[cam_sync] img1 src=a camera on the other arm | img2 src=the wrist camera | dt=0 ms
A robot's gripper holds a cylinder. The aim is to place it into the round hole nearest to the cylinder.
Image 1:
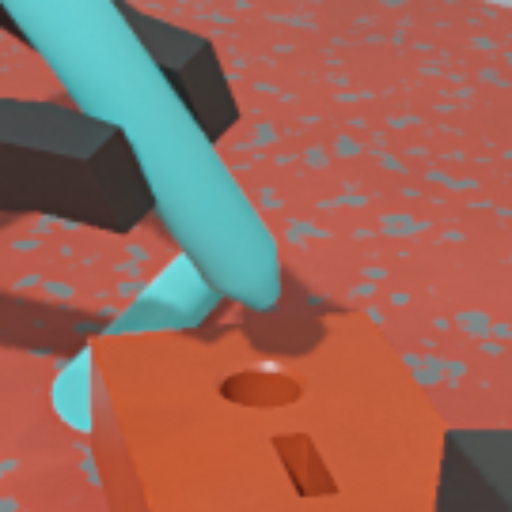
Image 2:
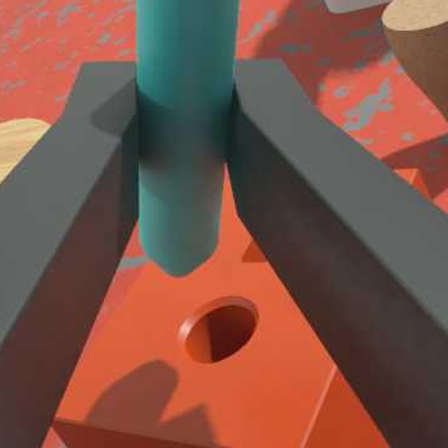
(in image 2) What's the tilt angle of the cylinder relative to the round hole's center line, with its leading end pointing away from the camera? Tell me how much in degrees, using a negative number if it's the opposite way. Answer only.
26.4
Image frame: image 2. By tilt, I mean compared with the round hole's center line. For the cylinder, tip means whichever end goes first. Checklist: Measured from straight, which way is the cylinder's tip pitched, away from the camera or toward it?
The tip is pitched 26.4° away from the camera.
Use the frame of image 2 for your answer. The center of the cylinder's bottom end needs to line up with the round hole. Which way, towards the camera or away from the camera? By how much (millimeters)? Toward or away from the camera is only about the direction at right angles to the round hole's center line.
0.2 mm towards
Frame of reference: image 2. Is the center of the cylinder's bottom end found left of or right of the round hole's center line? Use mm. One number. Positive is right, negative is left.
-0.1
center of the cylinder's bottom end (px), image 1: [265, 298]
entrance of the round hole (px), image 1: [260, 383]
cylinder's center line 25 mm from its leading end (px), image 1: [188, 186]
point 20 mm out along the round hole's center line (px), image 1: [264, 281]
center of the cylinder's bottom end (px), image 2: [177, 263]
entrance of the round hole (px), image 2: [217, 328]
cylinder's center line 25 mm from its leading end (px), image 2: [181, 173]
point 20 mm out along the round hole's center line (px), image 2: [170, 250]
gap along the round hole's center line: 16.7 mm
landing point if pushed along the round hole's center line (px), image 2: [216, 328]
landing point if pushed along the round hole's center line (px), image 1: [262, 384]
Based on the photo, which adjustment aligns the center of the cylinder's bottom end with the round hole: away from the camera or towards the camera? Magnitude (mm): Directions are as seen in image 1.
0.0 mm
